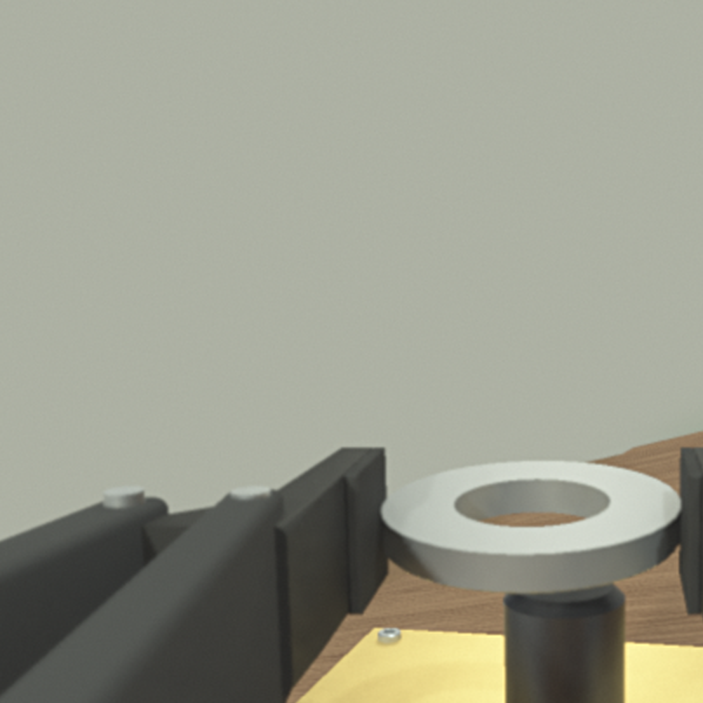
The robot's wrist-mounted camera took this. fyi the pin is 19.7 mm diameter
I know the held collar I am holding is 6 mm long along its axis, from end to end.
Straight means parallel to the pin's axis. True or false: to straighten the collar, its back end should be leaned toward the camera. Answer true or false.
false

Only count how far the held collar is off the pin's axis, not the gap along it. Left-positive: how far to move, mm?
-4.9 mm

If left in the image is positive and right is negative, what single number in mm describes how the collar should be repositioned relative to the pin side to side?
-4.9 mm
